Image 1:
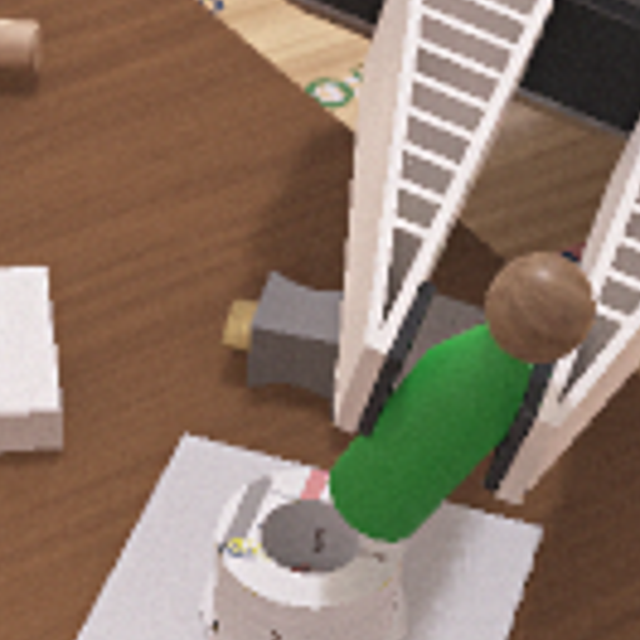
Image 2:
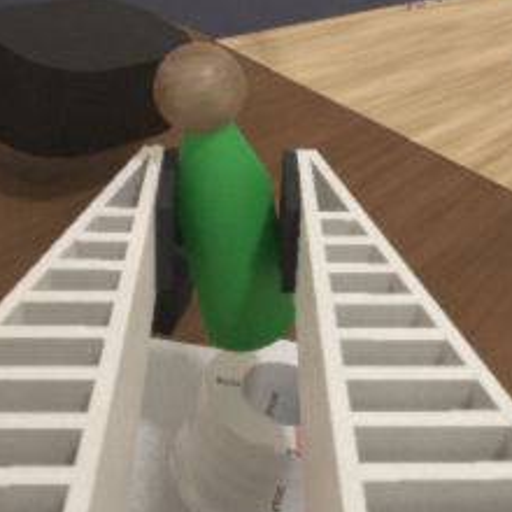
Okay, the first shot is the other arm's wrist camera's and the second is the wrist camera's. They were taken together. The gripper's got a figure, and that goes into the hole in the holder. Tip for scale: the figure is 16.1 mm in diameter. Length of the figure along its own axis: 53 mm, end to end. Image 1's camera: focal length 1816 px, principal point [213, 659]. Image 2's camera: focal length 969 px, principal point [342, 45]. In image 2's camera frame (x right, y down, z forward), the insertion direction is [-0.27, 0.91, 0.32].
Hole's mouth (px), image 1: [310, 536]
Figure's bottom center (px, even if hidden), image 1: [373, 498]
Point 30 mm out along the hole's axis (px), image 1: [323, 395]
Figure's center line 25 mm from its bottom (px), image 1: [458, 402]
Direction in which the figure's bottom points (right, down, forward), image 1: [-0.41, 0.48, 0.78]
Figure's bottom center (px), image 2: [251, 322]
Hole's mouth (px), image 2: [285, 392]
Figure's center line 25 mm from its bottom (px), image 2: [224, 202]
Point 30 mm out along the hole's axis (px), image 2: [330, 254]
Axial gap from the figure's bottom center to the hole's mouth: 12.9 mm
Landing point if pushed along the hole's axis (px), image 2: [233, 380]
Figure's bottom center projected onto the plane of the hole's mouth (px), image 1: [366, 556]
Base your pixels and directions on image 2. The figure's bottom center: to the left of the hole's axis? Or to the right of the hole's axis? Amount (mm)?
9.6 mm left
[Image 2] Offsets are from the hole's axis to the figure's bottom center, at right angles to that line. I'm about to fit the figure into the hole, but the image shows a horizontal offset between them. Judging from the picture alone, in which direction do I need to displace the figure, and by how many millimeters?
Right, 9.6 mm.
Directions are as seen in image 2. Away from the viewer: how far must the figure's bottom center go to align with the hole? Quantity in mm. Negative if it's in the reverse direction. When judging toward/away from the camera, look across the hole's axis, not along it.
1.2
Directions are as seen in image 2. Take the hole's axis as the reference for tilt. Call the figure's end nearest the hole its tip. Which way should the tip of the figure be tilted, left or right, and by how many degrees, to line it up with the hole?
Left, 23 degrees
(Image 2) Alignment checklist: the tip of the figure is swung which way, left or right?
right
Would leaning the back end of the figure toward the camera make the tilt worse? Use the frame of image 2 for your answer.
Yes
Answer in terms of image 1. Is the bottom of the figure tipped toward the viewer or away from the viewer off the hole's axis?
Away
